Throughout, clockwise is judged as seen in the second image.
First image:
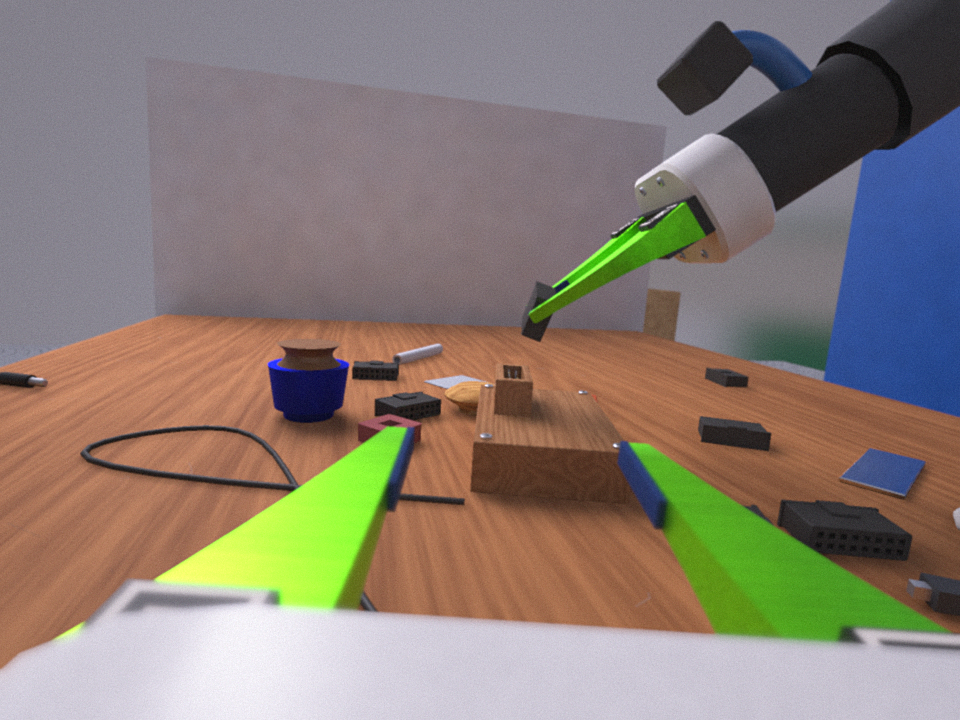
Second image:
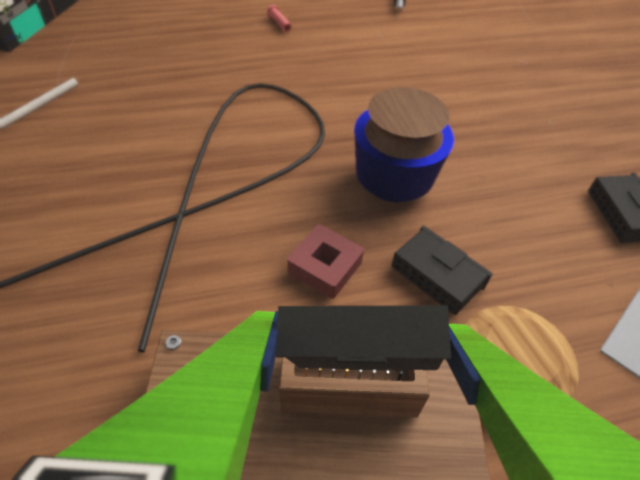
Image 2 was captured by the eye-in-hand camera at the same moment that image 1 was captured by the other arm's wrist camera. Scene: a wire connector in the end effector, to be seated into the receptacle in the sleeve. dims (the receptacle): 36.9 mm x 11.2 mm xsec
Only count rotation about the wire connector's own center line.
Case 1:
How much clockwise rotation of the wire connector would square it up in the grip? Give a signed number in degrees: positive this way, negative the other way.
+2
